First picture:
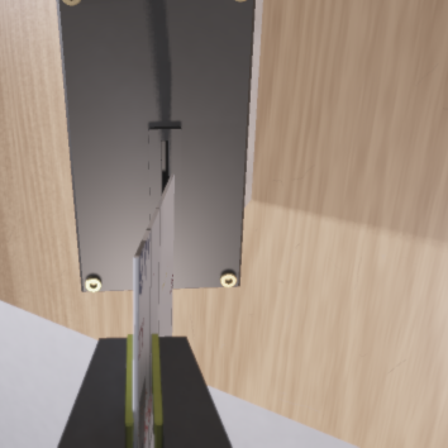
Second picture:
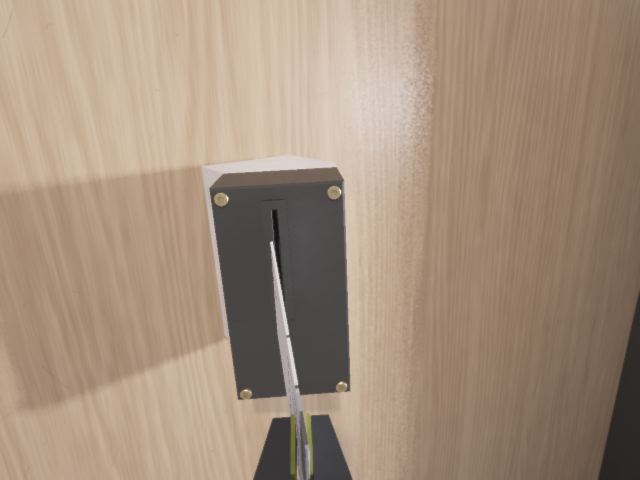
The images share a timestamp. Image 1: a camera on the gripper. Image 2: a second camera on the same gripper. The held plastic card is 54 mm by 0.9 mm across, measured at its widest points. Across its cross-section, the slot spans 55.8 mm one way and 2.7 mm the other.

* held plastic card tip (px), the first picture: (172, 256)
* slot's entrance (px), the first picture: (165, 209)
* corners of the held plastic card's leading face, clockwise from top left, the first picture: (171, 177), (174, 177), (172, 332), (169, 332)
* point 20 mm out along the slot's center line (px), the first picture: (168, 238)
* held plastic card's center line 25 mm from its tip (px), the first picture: (165, 284)
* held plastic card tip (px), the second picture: (275, 291)
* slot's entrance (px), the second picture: (278, 263)
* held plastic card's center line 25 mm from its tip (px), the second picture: (282, 334)
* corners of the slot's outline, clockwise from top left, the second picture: (271, 210), (277, 209), (285, 311), (280, 312)
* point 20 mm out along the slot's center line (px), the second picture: (277, 279)
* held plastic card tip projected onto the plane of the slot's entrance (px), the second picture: (278, 264)
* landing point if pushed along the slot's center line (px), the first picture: (167, 207)

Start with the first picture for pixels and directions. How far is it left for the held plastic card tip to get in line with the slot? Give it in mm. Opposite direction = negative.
0

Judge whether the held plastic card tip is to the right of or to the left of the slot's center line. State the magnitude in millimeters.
0 mm

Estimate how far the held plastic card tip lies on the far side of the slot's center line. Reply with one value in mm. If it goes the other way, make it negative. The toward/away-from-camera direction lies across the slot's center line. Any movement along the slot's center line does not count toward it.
-1

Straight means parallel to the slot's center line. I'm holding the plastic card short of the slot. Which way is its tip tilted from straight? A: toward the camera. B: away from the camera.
B

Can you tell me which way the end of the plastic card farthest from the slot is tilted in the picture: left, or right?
Left

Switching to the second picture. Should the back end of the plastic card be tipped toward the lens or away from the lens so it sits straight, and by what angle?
Toward the lens, 16°

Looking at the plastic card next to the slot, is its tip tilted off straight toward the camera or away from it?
Its tip is tilted off toward the camera.
